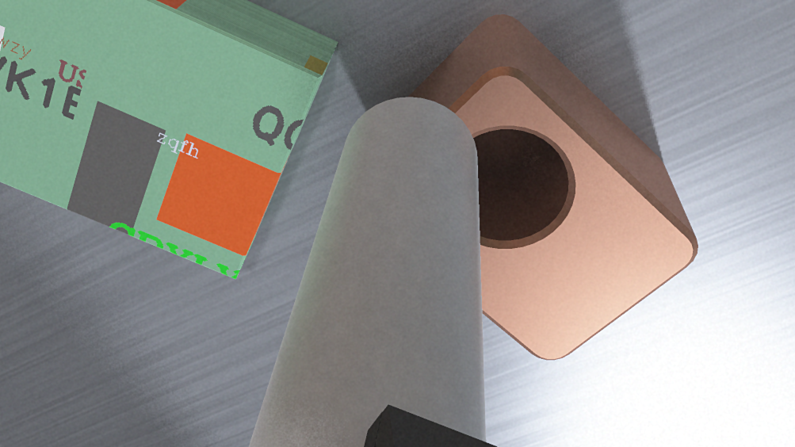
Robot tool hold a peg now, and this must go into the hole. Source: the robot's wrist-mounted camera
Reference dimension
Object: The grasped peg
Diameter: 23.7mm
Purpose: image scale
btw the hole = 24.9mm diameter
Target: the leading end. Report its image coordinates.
(410, 161)

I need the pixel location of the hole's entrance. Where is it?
(505, 189)

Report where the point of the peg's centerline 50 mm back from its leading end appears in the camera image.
(387, 322)

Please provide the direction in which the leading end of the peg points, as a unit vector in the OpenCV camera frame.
[0.07, -0.47, 0.88]

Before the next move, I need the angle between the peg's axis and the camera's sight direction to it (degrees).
24°

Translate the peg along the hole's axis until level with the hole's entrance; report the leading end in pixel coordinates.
(416, 126)

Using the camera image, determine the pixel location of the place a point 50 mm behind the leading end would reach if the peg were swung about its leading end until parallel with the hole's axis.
(381, 327)

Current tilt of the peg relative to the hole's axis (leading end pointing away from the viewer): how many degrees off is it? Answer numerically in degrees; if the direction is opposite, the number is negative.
+1

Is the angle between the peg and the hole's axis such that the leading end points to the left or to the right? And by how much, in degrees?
Left, 1°

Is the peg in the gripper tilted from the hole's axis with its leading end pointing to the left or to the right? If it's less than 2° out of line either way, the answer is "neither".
neither

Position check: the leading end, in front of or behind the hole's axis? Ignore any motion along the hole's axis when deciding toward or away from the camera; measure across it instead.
In front

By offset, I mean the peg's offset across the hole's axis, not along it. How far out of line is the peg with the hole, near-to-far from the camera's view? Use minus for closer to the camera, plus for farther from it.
-12.9 mm
